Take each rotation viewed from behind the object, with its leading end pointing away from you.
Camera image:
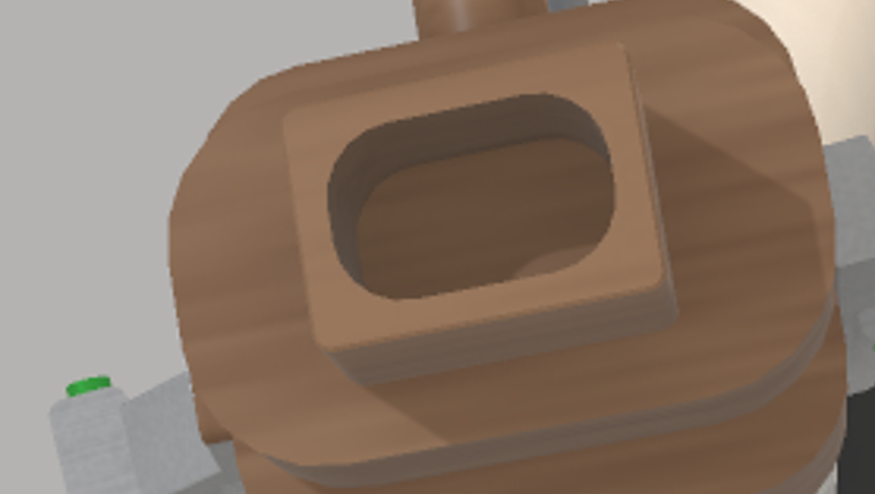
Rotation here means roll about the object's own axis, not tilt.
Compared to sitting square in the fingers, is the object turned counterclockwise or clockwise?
Counterclockwise
